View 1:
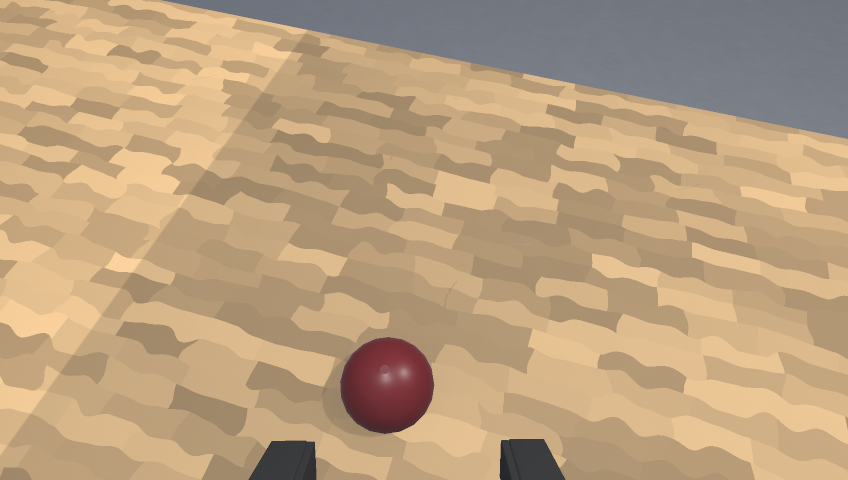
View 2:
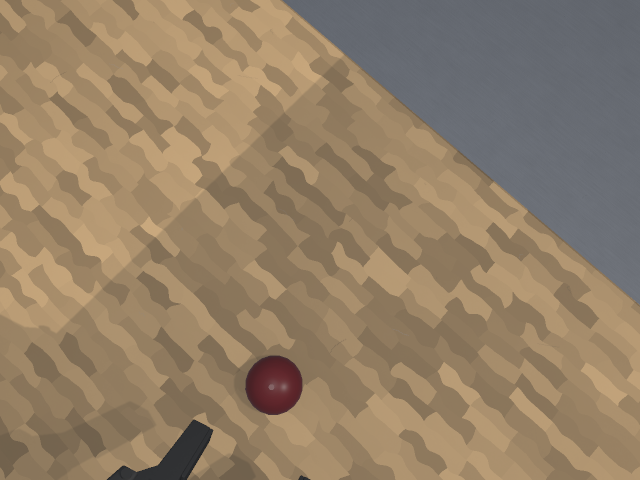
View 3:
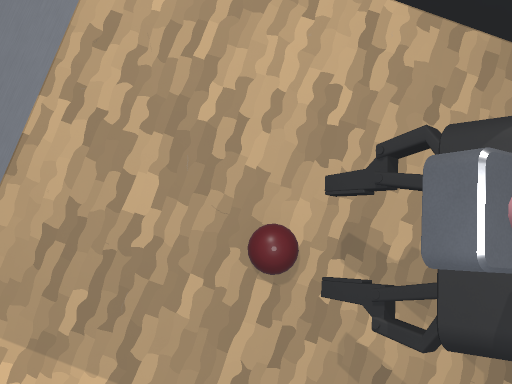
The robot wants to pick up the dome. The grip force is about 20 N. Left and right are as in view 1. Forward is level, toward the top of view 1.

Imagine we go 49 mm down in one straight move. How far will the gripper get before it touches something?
About 36 mm
